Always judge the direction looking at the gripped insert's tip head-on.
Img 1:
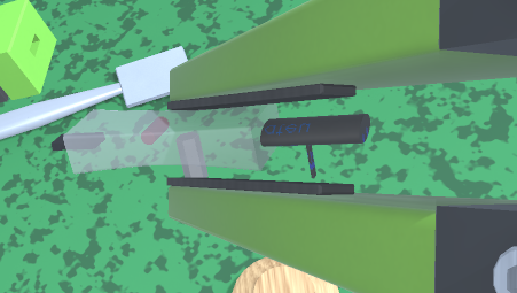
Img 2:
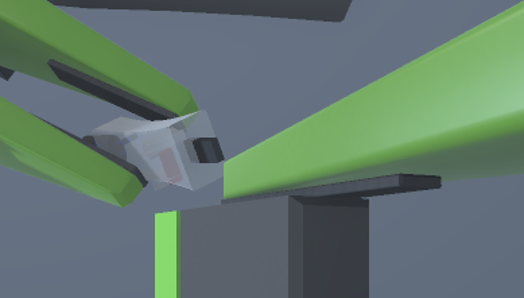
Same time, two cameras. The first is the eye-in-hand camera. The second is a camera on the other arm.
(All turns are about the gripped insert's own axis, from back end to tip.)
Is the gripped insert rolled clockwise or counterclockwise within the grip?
Clockwise
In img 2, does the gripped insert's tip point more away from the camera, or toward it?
Toward
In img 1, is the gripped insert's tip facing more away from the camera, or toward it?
Away
